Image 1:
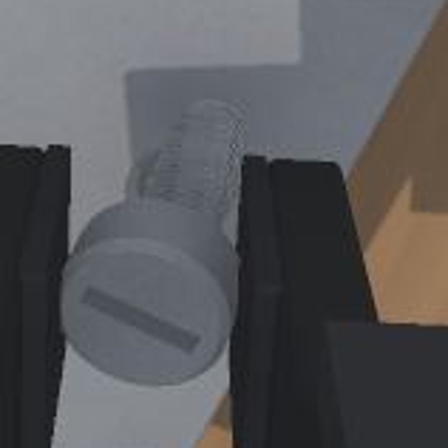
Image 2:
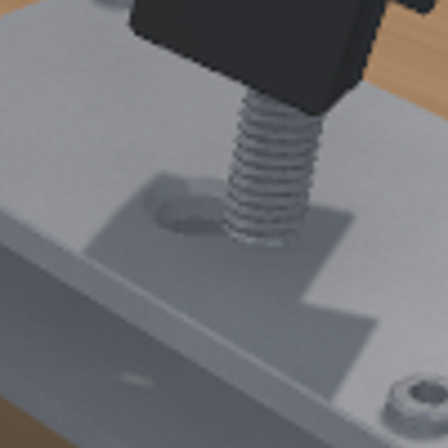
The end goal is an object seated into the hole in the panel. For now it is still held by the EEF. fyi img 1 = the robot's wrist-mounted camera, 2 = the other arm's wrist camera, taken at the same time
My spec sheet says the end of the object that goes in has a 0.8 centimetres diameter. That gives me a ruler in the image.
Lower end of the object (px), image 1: [212, 132]
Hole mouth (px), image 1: [179, 193]
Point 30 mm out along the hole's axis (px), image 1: [175, 372]
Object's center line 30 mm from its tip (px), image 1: [147, 301]
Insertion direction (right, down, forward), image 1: [0.00, -0.58, 0.82]
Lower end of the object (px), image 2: [261, 232]
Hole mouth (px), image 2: [200, 205]
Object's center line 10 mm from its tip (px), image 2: [279, 132]
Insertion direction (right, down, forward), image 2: [0.04, 0.76, 0.65]
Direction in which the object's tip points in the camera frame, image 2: [-0.07, 0.85, 0.52]
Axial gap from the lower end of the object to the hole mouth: 0.8 mm
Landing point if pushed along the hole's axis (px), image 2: [260, 239]
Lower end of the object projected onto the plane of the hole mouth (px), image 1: [212, 128]
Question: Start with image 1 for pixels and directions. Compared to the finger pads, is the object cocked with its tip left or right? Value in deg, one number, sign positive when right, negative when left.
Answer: 11
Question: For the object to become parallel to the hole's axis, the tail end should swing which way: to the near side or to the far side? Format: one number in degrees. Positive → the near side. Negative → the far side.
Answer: 0
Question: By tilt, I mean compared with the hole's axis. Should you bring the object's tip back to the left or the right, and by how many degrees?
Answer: The left, 11°
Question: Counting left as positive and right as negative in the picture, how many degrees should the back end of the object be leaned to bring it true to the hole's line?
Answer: -11°
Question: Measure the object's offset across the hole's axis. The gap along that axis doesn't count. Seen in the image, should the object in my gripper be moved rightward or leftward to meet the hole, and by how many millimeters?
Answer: Leftward, 3.3 mm
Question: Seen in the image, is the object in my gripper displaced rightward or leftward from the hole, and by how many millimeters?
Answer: Rightward, 3.3 mm
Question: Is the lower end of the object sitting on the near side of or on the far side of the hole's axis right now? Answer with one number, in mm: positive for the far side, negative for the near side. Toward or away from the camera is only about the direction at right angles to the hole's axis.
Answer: -7.6
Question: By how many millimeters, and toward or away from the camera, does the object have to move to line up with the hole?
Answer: 7.6 mm away from the camera.
